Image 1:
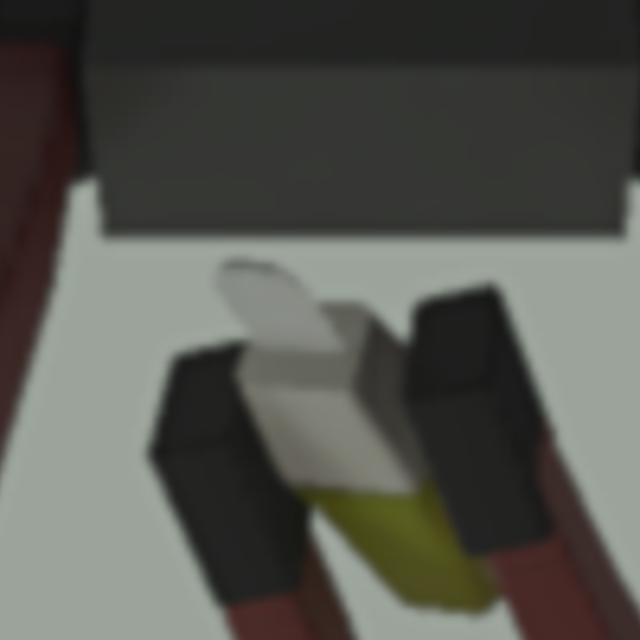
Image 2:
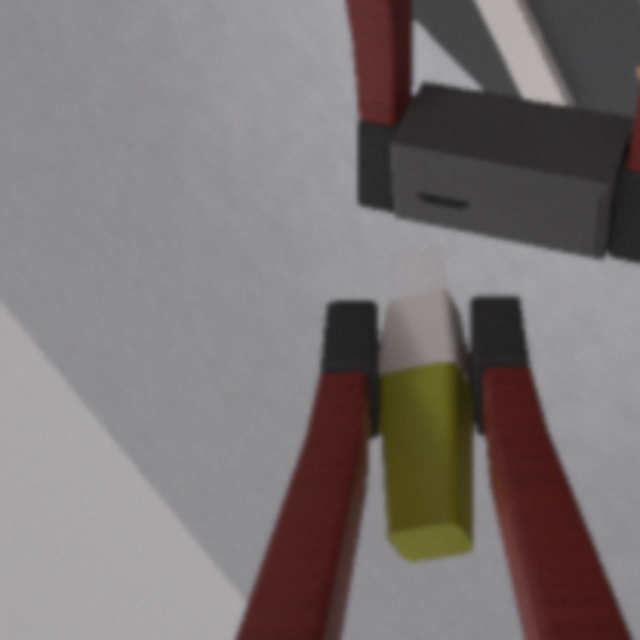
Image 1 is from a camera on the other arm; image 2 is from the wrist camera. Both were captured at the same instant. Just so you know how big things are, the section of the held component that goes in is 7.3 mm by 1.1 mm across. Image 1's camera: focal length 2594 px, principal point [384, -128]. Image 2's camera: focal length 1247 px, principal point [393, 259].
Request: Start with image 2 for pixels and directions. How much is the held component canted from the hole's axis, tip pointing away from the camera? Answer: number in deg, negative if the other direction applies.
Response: 0
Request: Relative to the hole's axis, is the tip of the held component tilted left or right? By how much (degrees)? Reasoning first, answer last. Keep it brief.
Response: Tip at [422, 249]
30 mm back along its center line: [427, 433]
If it were straight, that would be at [348, 409]
The difference has a component of 81.7 px right
At about 7.85 px/mm, that's 81.7 / 7.85 = 10.4 mm
Its back end leans asin(10.4 / 30) = 20° that way, so its tip points left
Answer: Left, 20°
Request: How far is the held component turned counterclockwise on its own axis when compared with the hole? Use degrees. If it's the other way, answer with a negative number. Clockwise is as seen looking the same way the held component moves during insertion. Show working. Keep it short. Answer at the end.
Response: Across its tip, its midline runs from [406, 253] to [438, 245]
Matched to the hole, that would run from [405, 250] to [439, 248]
So it's rolled about 17° counterclockwise
Answer: 17
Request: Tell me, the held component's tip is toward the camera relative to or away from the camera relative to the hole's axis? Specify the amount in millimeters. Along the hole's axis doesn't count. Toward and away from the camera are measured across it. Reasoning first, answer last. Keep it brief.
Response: Image 2: tip at [422, 249], hole at [443, 203]
Image 1: tip at [250, 265], hole at [245, 157]
Let g be the gap along the axis, d the offset away from image 2's camera, and s the offset to the right in image 2
s ≈ -0.1 mm
In image 2 it looks 7.2 mm out along the axis: 0.72 g + 0.7 d = 7.2
In image 1 it looks 7.3 mm out along the axis: 0.68 g - 0.71 d - 0.18 s = 7.3
Solving: g = 10.3 mm, d = -0.4 mm
Answer: Toward, 0.4 mm
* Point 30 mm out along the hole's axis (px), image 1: [259, 438]
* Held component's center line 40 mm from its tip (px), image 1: [435, 532]
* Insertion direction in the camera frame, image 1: [0.00, -0.75, -0.66]
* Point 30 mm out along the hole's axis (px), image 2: [376, 351]
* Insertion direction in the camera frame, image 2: [0.33, -0.68, 0.65]
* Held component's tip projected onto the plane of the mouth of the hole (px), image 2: [443, 201]
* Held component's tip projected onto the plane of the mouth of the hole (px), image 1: [244, 161]
